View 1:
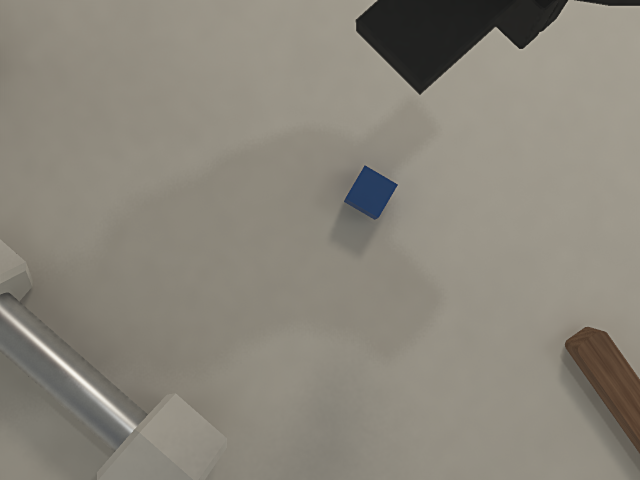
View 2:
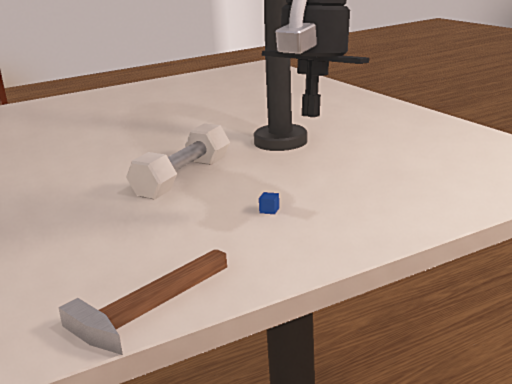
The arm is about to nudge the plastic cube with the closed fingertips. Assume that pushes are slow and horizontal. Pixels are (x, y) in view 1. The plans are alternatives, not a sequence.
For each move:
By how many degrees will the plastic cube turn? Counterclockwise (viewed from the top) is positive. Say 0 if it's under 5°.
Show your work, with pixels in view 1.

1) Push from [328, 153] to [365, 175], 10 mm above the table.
Center of mass: [369, 193]
Looking along the push, its line passes 8 mm left of the center of mass.
Pushing on the left turns it clockwise.
Answer: -20

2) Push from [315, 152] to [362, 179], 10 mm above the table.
Center of mass: [369, 193]
Looking along the push, its line passes 5 mm left of the center of mass.
Pushing on the left turns it clockwise.
Answer: -17
